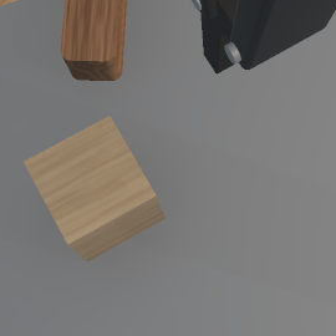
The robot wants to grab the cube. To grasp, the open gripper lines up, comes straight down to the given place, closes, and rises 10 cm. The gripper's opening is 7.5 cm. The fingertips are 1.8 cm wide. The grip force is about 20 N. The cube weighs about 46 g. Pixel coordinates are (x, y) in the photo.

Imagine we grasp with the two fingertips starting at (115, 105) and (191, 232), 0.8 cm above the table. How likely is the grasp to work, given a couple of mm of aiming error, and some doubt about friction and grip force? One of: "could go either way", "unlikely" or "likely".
could go either way
